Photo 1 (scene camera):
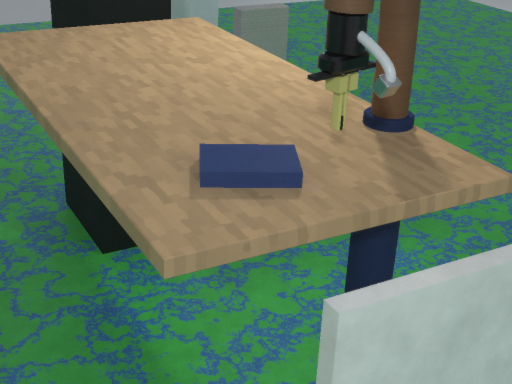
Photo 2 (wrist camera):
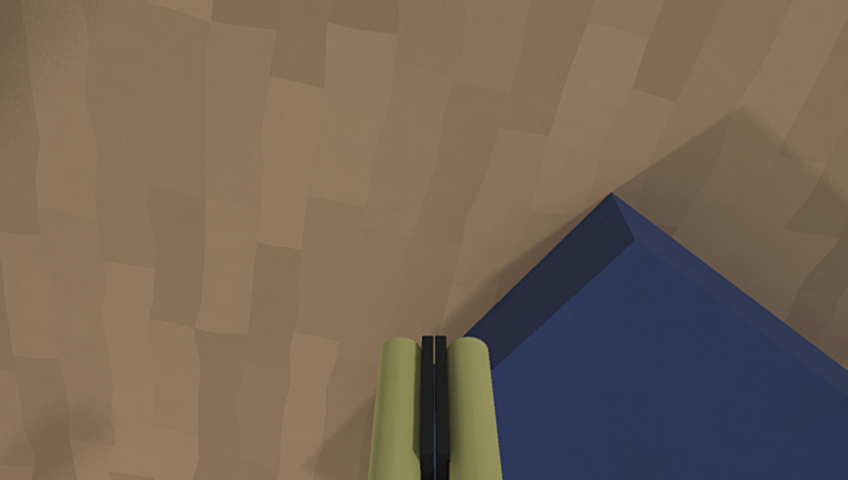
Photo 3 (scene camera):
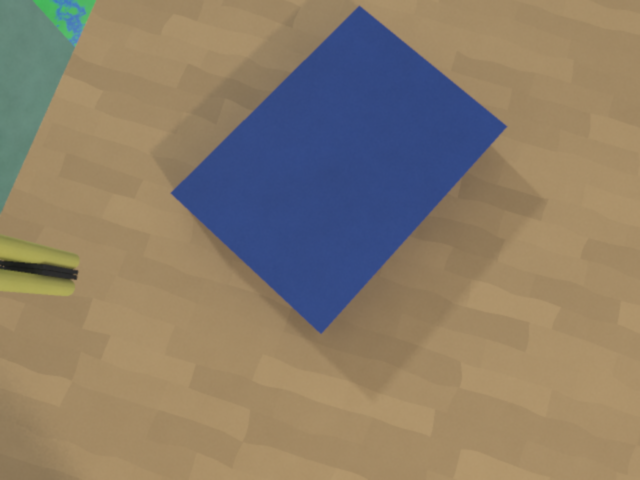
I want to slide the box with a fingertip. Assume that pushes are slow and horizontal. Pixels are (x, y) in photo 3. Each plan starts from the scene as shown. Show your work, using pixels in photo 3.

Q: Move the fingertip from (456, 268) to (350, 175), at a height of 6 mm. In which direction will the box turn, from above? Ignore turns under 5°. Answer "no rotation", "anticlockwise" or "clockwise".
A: Center of mass: (340, 167)
Looking along the push, its line passes 2 mm right of the center of mass.
That leaves almost no lever to turn it.
Answer: no rotation

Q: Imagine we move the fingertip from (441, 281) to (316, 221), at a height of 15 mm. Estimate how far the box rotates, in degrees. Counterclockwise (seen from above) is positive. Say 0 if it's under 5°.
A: Center of mass: (340, 167)
Looking along the push, its line passes 34 mm left of the center of mass.
Pushing on the left turns it clockwise.
Answer: -27

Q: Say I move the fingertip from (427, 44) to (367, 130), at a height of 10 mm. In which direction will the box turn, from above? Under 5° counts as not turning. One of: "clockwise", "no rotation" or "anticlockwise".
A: Center of mass: (340, 167)
Looking along the push, its line passes 1 mm left of the center of mass.
That leaves almost no lever to turn it.
Answer: no rotation

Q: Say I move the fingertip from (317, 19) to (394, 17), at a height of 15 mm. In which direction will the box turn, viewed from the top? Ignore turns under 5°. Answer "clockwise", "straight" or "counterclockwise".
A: Center of mass: (340, 167)
Looking along the push, its line passes 88 mm left of the center of mass.
Pushing on the left turns it clockwise.
Answer: clockwise

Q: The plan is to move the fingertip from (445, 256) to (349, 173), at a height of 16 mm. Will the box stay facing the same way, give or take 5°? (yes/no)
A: Center of mass: (340, 167)
The line of the push goes through the center of mass.
That leaves almost no lever to turn it.
Answer: yes
